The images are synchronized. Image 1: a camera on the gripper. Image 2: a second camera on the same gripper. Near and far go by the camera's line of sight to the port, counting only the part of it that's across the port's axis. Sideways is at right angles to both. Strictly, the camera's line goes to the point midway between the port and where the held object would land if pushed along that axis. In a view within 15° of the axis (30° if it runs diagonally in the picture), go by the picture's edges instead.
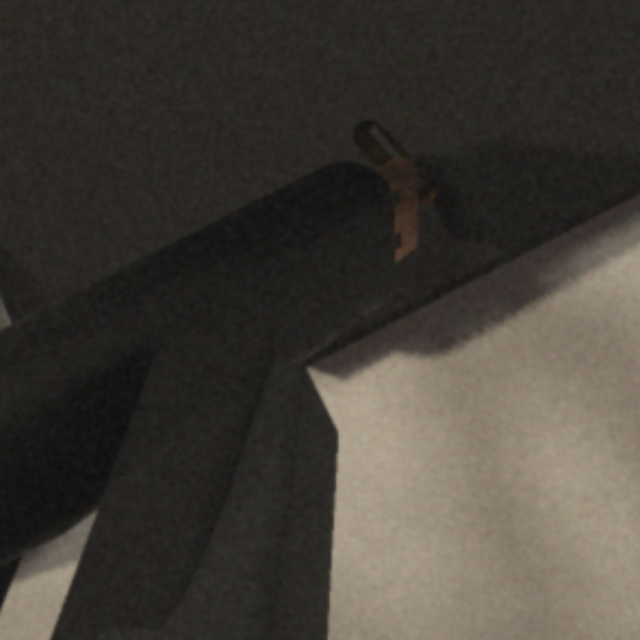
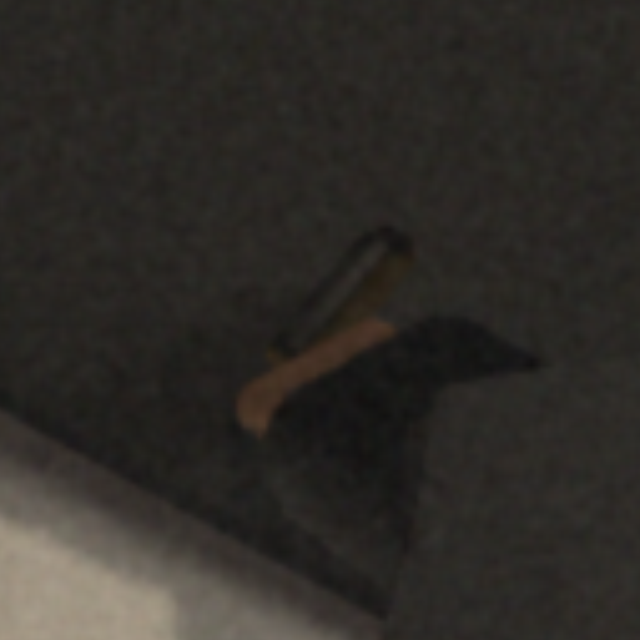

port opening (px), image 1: (394, 163)
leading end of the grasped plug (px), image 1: (405, 203)
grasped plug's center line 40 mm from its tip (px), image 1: (21, 438)
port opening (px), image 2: (341, 304)
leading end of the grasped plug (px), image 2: (313, 373)
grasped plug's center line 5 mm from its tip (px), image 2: (360, 404)
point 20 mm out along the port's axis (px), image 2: (463, 549)
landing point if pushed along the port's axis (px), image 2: (301, 347)
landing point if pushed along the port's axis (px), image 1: (414, 188)
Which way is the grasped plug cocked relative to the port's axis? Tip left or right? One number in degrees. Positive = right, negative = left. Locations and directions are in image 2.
-15
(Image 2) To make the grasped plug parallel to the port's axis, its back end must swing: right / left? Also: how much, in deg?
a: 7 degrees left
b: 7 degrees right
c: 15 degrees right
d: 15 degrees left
d
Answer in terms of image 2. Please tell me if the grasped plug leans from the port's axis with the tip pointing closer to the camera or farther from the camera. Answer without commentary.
farther
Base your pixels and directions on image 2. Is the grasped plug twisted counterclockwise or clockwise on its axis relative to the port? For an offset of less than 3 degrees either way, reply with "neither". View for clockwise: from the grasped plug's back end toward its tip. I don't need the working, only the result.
clockwise
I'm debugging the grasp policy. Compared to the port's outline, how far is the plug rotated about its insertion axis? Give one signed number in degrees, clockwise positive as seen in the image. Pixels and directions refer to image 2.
33°
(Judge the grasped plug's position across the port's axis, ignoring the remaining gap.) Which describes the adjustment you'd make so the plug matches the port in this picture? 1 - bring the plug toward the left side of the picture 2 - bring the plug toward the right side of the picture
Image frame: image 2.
2
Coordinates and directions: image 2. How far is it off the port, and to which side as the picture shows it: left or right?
3 mm to the left
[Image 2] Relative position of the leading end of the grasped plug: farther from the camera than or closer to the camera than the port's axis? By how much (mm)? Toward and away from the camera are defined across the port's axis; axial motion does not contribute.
farther, 1 mm
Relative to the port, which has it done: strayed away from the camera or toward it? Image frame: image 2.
away
